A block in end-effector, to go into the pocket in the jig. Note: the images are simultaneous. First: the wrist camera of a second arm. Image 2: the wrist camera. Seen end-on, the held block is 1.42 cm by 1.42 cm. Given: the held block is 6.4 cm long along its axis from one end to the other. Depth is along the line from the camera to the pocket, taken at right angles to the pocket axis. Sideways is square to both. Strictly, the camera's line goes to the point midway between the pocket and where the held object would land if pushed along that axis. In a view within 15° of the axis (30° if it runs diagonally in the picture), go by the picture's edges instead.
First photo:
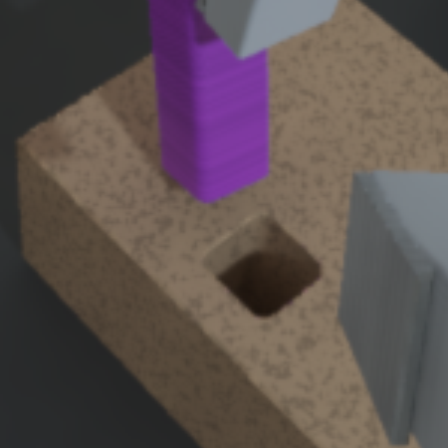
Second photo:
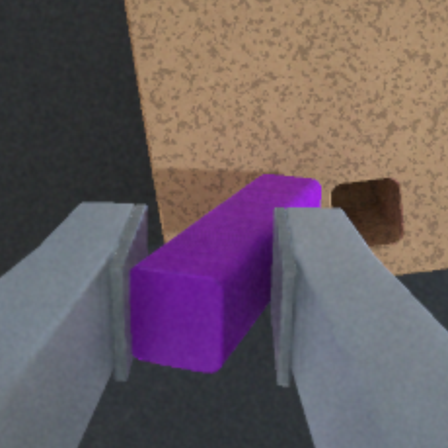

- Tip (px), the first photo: (215, 169)
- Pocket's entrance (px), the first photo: (263, 264)
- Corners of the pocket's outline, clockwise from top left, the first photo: (197, 258), (264, 208), (328, 269), (262, 323)
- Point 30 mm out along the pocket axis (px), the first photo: (293, 157)
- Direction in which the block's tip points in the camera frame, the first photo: [0.08, 0.74, 0.67]
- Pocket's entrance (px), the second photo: (367, 214)
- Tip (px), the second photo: (288, 208)
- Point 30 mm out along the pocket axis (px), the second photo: (393, 265)
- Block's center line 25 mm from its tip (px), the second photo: (254, 240)
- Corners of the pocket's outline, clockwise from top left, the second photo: (329, 185), (398, 177), (403, 243), (336, 251)
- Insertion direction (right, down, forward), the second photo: [-0.02, -0.36, 0.93]
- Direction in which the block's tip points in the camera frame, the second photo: [0.29, -0.30, 0.91]
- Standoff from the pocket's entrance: 3.3 mm
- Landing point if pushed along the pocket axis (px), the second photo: (287, 203)
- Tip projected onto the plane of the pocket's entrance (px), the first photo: (213, 180)

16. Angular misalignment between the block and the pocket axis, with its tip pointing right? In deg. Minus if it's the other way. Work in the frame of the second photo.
15.2

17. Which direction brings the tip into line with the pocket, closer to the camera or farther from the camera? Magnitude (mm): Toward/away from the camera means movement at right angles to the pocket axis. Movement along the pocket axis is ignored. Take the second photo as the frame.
8.9 mm farther

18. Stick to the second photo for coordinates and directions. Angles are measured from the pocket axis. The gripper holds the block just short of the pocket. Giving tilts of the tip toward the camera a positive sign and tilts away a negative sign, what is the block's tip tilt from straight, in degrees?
-9.4°

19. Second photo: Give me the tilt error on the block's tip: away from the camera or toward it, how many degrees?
Away from the camera, 9.4°

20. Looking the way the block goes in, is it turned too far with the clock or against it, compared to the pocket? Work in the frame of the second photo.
With it
